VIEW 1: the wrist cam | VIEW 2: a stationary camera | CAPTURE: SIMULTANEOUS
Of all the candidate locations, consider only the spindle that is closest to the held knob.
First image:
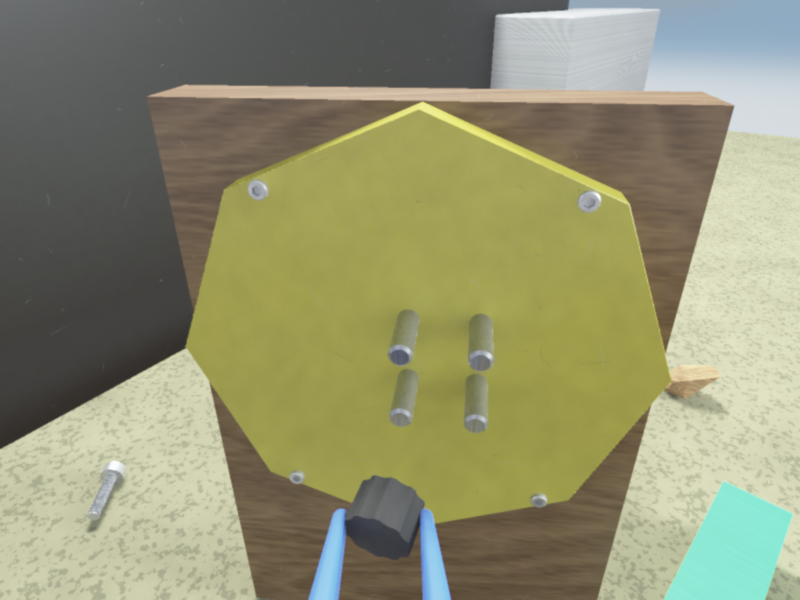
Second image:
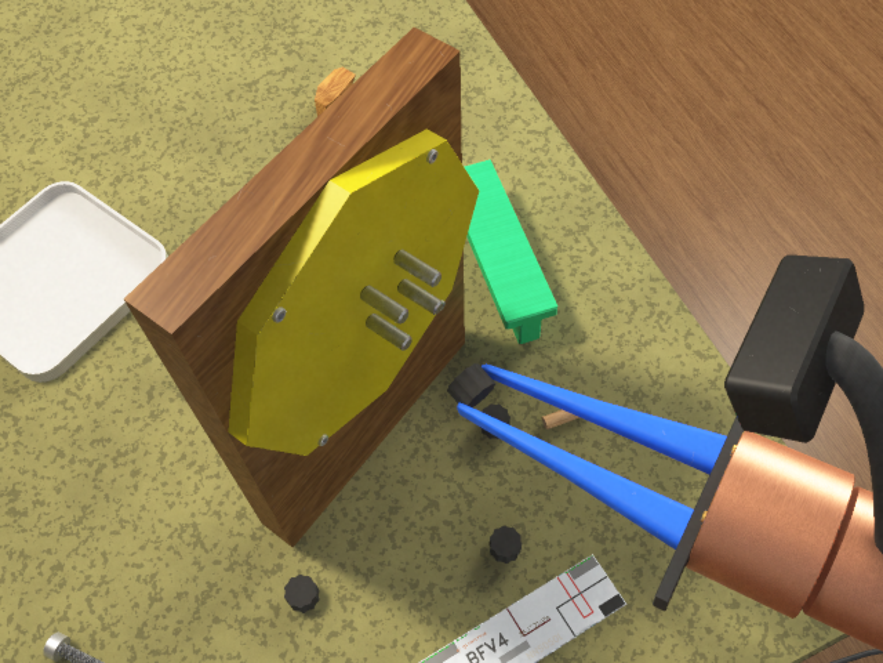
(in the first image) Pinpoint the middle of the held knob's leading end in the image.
(392, 497)
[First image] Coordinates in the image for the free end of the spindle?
(400, 419)
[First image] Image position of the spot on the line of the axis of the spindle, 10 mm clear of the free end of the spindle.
(396, 440)
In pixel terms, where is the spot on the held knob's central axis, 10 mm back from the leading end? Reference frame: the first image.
(380, 528)
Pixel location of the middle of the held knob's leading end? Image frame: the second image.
(462, 377)
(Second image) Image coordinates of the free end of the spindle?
(408, 344)
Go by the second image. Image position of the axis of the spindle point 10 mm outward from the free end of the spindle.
(424, 355)
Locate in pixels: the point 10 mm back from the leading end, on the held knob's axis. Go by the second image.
(475, 392)
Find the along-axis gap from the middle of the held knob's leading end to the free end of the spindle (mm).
32.1 mm
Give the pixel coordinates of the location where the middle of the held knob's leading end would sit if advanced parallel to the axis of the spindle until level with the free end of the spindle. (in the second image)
(410, 343)
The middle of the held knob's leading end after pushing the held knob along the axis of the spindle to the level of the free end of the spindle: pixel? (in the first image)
(405, 423)
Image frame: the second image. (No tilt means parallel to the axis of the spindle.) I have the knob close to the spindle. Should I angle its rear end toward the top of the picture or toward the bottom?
Top
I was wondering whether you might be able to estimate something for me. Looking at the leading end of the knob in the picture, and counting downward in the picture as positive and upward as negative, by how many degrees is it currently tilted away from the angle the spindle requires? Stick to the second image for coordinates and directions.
-15°
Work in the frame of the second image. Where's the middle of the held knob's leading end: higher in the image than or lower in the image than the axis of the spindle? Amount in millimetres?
Higher, 1.3 mm
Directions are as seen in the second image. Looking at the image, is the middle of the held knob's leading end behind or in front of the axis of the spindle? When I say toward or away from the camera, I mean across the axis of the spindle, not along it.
Behind
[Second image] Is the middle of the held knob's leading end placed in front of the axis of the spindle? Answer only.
No
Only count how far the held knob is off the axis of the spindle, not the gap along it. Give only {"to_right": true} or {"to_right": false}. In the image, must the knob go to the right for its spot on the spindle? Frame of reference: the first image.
{"to_right": false}
